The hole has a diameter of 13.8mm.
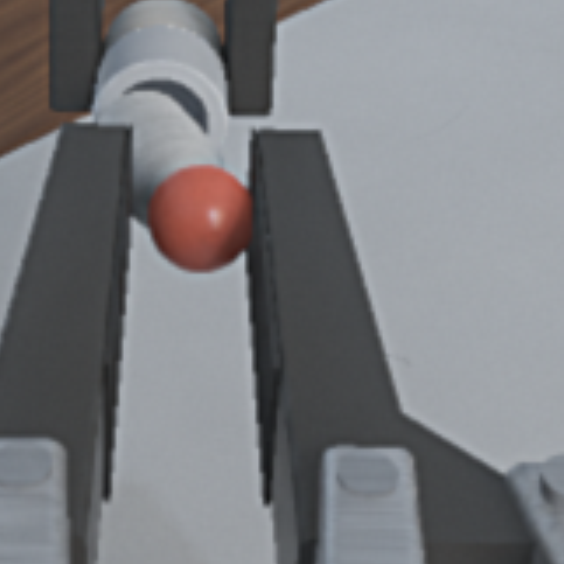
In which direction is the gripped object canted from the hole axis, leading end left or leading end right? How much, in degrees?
12.1° left
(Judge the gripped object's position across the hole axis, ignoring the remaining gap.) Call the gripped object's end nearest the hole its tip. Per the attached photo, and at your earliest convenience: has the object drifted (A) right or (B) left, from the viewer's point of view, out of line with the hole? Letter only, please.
B
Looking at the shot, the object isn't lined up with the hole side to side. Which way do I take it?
Right
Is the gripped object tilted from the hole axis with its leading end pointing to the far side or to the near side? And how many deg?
13.5° to the far side
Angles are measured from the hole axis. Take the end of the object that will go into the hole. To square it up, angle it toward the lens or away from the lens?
Toward the lens
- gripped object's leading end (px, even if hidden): (141, 137)
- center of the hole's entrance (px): (159, 123)
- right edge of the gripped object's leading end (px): (185, 137)
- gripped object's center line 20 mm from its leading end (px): (172, 179)
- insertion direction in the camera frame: [-0.01, -0.37, 0.93]
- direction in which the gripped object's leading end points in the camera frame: [-0.23, -0.15, 0.96]
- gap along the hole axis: 4.2 mm
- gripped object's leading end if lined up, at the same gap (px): (159, 137)
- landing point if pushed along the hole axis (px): (142, 123)
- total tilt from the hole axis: 18.1°
